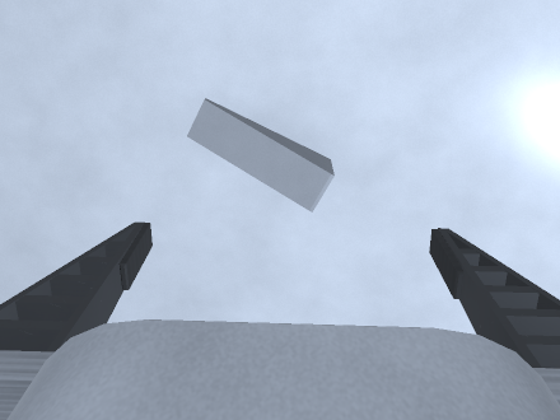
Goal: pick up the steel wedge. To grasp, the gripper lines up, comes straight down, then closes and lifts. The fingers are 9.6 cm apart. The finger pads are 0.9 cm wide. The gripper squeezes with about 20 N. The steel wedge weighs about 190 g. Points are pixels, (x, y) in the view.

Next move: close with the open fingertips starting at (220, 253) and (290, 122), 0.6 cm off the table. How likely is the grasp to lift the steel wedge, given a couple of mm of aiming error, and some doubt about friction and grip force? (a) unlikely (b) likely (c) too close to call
b
